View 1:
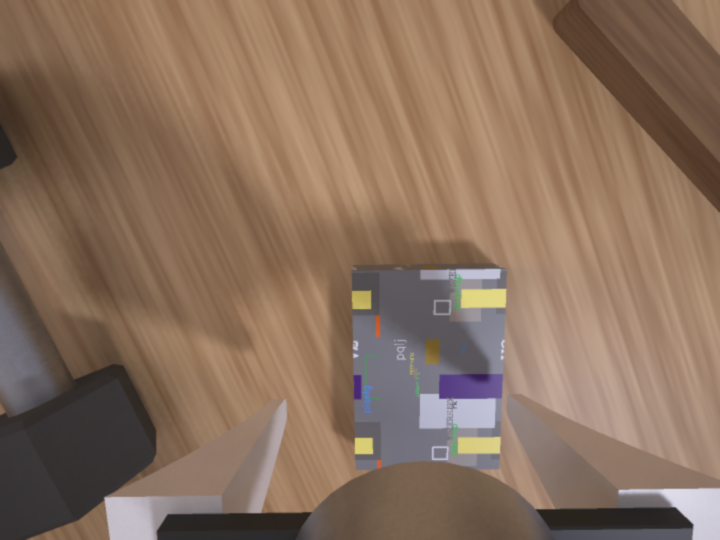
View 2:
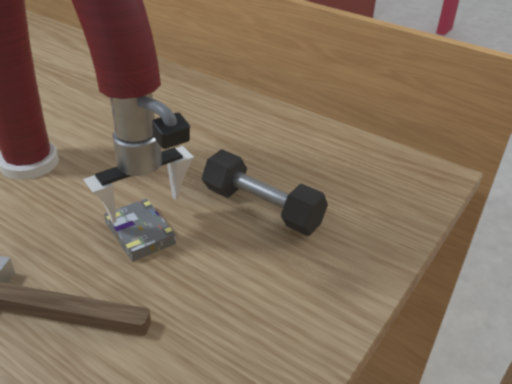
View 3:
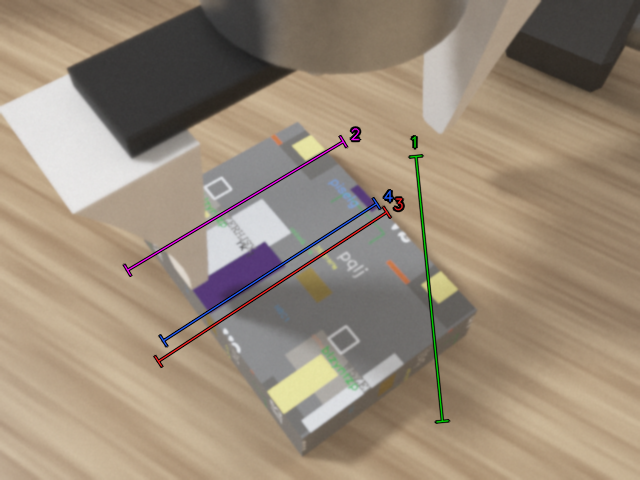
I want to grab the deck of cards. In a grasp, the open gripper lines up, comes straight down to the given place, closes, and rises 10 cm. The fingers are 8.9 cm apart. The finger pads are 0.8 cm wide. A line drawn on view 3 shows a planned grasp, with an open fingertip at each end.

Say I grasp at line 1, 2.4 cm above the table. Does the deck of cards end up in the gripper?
No
